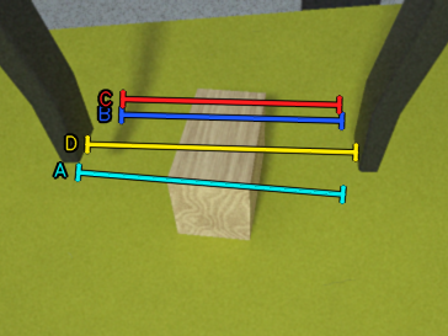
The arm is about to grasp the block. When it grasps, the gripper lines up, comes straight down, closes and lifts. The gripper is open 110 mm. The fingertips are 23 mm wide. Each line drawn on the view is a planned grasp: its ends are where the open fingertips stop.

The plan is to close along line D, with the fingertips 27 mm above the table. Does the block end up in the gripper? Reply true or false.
true
